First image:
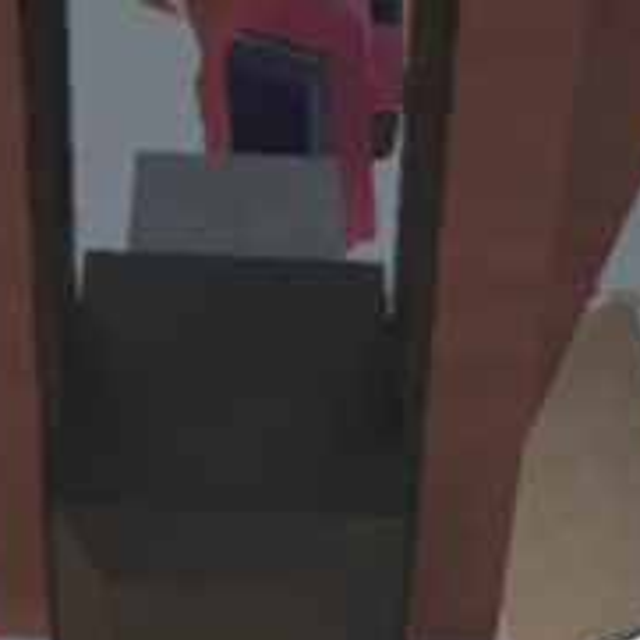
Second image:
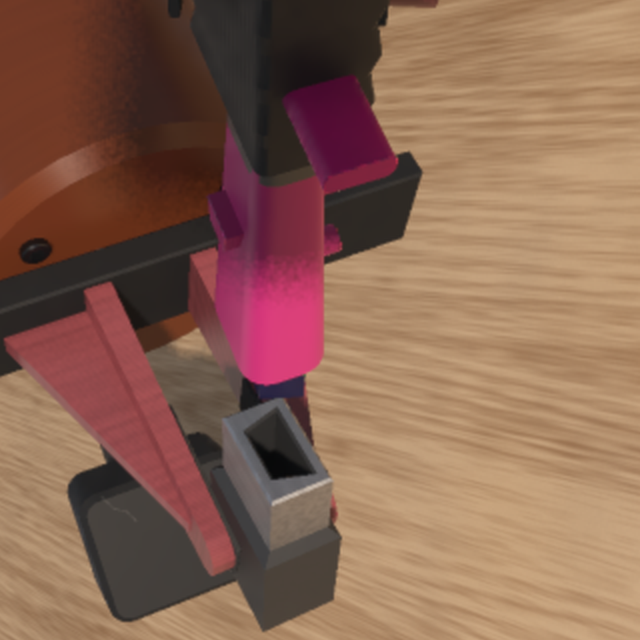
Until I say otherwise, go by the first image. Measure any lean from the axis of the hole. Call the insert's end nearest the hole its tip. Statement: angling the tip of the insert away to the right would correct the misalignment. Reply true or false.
true

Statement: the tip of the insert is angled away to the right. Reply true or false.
false

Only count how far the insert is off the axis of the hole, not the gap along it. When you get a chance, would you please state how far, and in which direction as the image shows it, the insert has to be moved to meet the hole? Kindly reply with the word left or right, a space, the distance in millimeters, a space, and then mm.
left 2 mm

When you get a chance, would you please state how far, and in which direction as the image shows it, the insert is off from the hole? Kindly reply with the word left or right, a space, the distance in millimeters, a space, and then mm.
right 2 mm

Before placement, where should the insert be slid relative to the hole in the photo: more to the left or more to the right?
It should be slid more to the left.

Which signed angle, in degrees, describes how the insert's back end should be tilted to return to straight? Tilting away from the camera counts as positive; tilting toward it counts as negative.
-12°

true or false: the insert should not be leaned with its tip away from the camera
false
